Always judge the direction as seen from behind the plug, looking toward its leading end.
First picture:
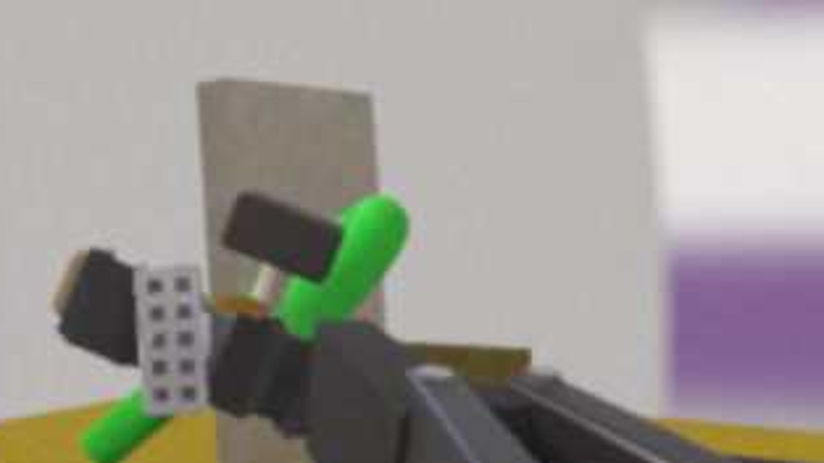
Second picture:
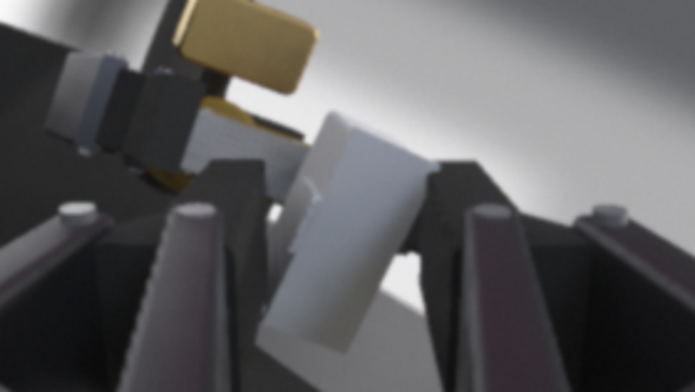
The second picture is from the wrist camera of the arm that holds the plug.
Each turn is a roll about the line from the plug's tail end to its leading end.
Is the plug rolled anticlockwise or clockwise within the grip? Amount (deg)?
26 degrees clockwise
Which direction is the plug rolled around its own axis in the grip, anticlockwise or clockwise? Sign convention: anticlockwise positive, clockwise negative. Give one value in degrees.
-26
